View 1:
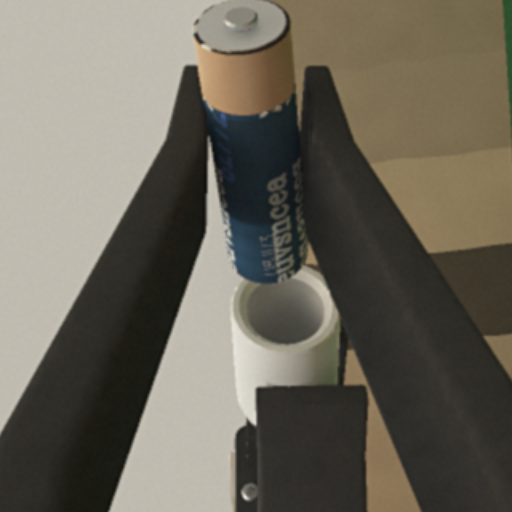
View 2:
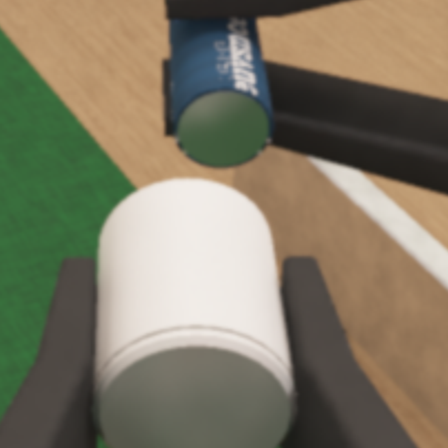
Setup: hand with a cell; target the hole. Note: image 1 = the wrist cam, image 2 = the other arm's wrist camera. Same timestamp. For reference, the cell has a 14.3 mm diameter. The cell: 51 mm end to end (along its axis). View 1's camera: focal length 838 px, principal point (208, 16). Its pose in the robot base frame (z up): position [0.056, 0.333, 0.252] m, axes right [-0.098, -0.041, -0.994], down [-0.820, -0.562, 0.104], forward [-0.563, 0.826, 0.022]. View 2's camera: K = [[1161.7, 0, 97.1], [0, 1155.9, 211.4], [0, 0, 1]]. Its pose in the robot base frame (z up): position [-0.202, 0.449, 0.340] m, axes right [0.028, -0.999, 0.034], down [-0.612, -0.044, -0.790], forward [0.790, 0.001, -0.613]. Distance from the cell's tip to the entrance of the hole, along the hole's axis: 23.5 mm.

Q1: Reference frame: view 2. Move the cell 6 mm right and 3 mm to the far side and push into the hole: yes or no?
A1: No. That move goes the wrong way. Tilt the cell's back end 3.3° to the far side, pivoting on its tip. Shift the cell 6 mm left and 3 mm to the far side. Then guide it straight in.
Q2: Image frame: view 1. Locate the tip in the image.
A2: (268, 252)
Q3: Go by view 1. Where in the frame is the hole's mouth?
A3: (285, 305)
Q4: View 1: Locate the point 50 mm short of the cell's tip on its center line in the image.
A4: (241, 23)
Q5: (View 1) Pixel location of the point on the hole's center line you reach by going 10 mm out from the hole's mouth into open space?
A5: (284, 272)
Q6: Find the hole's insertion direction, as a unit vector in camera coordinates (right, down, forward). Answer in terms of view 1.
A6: [0.06, 0.82, 0.56]
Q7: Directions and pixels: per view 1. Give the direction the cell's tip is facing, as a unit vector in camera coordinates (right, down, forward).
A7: [0.12, 0.82, 0.56]
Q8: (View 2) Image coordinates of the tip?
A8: (223, 130)
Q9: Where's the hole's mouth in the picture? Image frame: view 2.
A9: (184, 248)
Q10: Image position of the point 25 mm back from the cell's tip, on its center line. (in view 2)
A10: (214, 40)
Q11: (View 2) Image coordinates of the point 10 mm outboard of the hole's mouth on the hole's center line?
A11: (182, 203)
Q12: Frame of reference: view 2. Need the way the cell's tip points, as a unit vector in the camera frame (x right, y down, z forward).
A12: [-0.03, 0.63, -0.78]
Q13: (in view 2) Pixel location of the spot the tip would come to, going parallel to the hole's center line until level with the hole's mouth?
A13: (234, 227)
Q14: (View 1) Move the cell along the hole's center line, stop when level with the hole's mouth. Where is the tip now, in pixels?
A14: (270, 332)
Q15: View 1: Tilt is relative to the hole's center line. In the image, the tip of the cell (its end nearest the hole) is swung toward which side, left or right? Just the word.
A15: right
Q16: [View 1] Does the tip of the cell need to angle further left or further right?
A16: Further left
